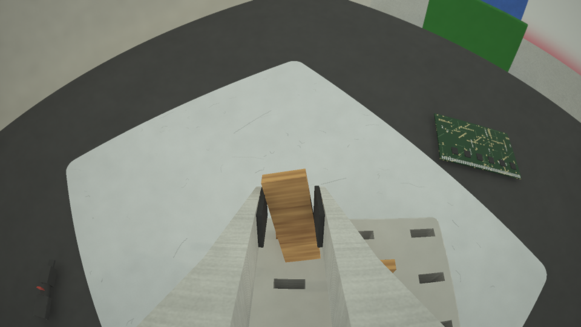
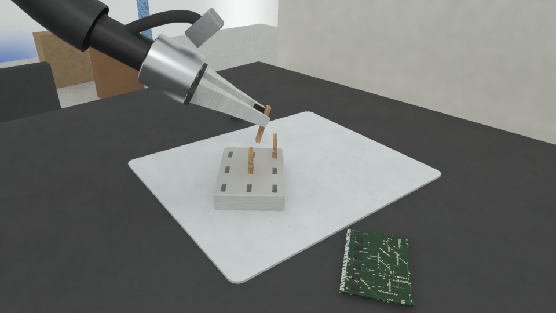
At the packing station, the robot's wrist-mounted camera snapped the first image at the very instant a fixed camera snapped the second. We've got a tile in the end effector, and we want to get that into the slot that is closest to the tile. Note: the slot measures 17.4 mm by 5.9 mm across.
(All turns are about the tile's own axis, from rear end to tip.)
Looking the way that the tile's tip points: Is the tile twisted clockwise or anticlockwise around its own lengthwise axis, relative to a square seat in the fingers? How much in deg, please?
clockwise, 0.4 degrees
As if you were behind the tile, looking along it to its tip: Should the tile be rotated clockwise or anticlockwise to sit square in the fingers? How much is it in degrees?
anticlockwise, 0.4 degrees
